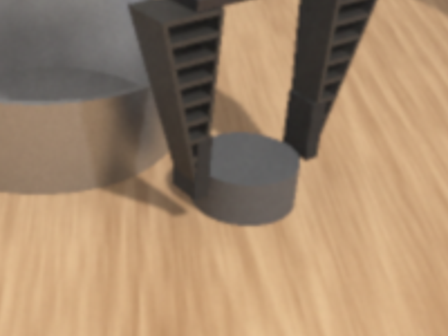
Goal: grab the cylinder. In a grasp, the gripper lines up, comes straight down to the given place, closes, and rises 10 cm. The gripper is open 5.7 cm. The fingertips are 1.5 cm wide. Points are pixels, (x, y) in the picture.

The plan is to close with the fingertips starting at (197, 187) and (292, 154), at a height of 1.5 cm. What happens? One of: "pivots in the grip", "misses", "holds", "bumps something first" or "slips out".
holds
